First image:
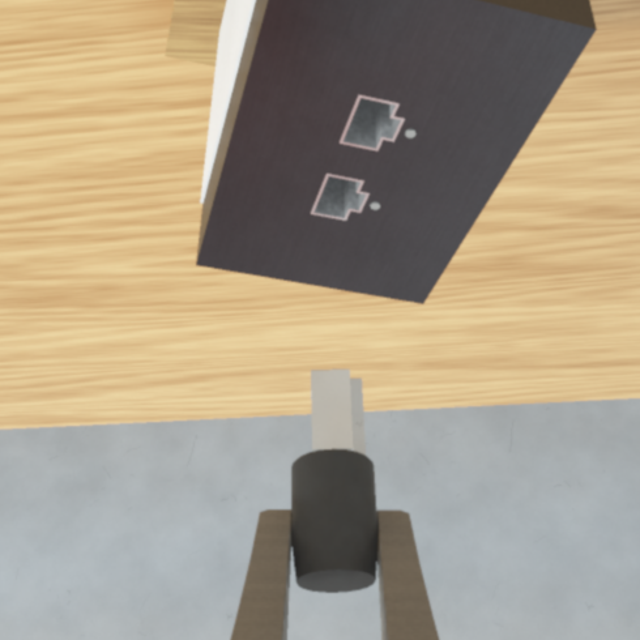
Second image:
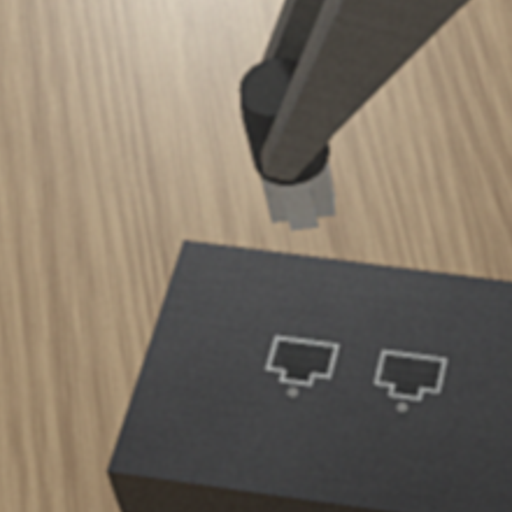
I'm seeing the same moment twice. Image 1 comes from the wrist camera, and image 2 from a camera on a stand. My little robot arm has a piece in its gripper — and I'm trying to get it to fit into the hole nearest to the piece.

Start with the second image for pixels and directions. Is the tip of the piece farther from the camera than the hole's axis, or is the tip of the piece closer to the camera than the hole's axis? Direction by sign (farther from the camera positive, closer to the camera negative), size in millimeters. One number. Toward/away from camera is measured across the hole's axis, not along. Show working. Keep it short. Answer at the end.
The second image: tip at (303, 205), hole at (302, 357)
The first image: tip at (330, 384), hole at (336, 197)
Let g be the gap along the axis, d the offset away from the second image's camera, and s the offset to the right in the second image
s ≈ 4.6 mm
In the second image it looks 26.7 mm out along the axis: 0.55 g + 0.83 d - 0.01 s = 26.7
In the first image it looks 32.5 mm out along the axis: 0.75 g + 0.05 d - 0.66 s = 32.5
Solving: g = 47.3 mm, d = 0.9 mm
=> +0.9

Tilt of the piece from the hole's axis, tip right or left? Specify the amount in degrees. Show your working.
Tip at (303, 205)
30 mm back along its center line: (279, 102)
If it were straight, that would be at (287, 97)
The difference has a component of 8.5 px left
At about 5.97 px/mm, that's 8.5 / 5.97 = 1.4 mm
Its back end leans asin(1.4 / 30) = 3° that way, so its tip points right
=> Right, 3 deg

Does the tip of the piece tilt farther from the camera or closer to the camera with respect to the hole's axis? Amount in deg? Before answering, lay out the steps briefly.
Tip at (303, 205)
30 mm back along its center line: (279, 102)
If it were straight, that would be at (287, 97)
The difference has a component of 4.0 px closer to the camera
At about 4.47 px/mm, that's 4.0 / 4.47 = 0.9 mm
Its back end leans asin(0.9 / 30) = 2° that way, so its tip points farther from the camera
=> Farther, 2 deg

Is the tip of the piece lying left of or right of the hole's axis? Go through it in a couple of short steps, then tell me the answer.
Tip at (303, 205), hole at (302, 357)
Gap along the axis ≈ 47.4 mm
Pushed straight in, it lands at (325, 350)
Its miss has a component of 23.2 px right
Scale that way ≈ 5.06 px/mm
Offset = 23.2 / 5.06 = 4.6 mm
=> Right

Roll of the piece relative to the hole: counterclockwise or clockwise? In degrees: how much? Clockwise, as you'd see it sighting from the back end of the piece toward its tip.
Counterclockwise, 16 deg

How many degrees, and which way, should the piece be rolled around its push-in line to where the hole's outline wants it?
16° clockwise.
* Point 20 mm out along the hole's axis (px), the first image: (336, 274)
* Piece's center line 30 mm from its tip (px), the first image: (335, 553)
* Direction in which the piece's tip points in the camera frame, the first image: [-0.02, -0.84, 0.54]
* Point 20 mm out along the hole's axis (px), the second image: (293, 299)
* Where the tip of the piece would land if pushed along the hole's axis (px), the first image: (331, 182)
